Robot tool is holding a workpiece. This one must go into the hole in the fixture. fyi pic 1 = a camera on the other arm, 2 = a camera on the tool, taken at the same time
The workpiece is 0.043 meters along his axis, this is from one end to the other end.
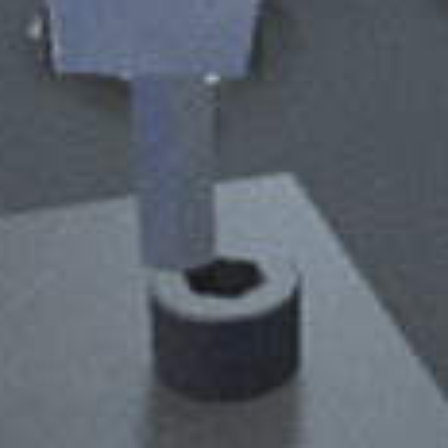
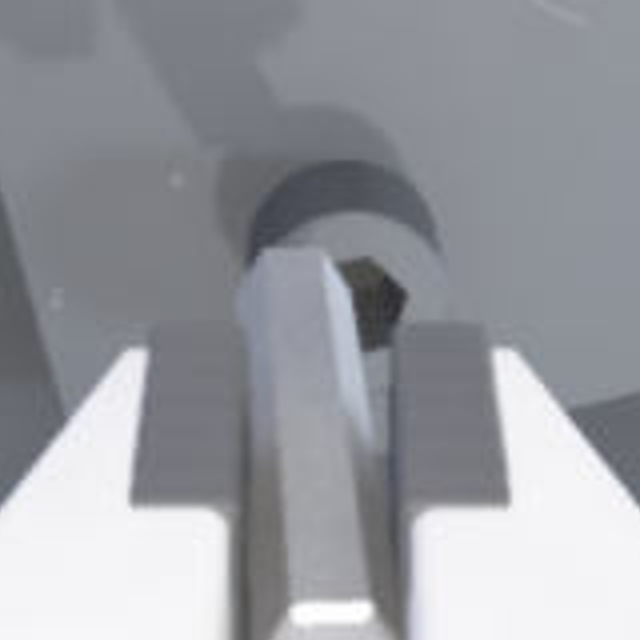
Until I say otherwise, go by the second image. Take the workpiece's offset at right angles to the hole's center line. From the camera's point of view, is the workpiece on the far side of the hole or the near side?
The near side
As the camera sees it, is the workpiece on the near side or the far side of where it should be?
the near side
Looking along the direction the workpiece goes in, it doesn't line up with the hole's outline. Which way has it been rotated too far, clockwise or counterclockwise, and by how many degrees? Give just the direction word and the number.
clockwise 13.0
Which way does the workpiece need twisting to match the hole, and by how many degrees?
Counterclockwise, 13.0°
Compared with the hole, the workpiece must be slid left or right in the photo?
Right
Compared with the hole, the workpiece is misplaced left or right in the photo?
Left
